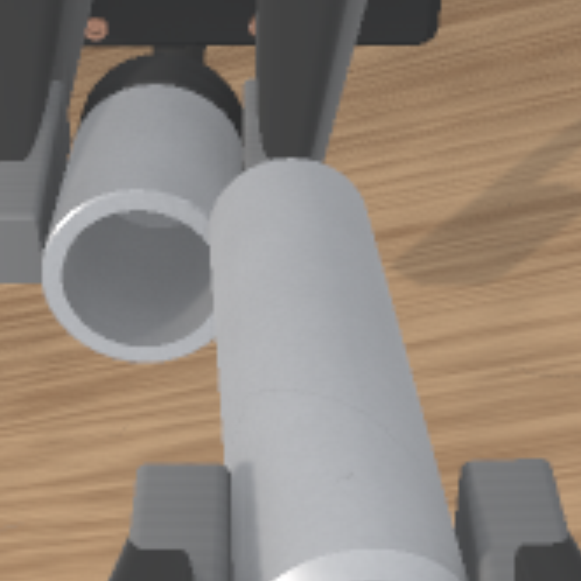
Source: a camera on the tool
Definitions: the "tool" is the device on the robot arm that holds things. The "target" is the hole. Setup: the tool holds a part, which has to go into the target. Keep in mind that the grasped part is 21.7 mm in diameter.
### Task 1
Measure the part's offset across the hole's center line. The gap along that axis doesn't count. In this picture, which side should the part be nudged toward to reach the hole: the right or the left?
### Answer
It should be nudged toward the left.
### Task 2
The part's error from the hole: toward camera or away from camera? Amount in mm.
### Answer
Toward camera, 13 mm.
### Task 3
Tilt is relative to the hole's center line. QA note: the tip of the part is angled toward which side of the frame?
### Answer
Left
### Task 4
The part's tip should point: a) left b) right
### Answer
b
